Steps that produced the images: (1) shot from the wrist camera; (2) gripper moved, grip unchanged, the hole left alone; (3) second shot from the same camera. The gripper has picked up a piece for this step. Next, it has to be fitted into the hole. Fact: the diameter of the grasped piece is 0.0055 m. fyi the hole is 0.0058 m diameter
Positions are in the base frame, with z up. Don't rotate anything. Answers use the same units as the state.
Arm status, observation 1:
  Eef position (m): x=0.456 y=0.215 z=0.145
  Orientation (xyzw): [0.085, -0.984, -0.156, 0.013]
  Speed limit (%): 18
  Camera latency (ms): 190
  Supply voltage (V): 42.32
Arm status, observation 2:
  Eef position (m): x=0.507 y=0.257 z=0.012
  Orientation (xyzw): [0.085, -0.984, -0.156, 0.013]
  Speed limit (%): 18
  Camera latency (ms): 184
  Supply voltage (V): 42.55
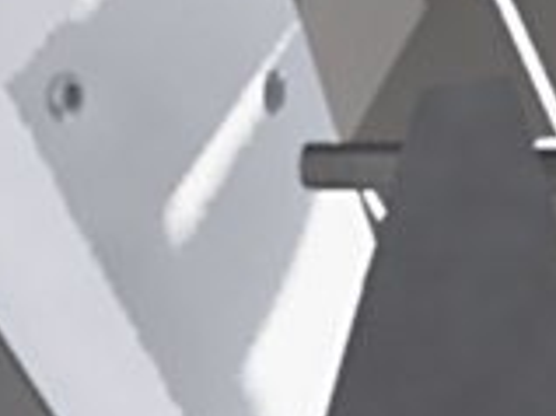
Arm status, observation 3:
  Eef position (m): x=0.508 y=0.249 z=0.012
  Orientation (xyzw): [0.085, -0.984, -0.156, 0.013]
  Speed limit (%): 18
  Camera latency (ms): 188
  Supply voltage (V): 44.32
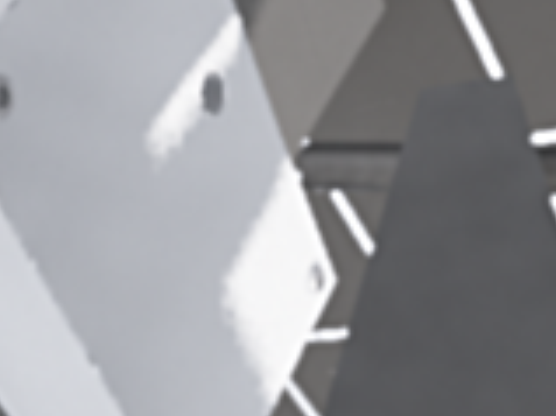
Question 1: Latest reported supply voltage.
44.32 V
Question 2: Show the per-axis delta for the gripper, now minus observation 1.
x=0.052 y=0.034 z=-0.133
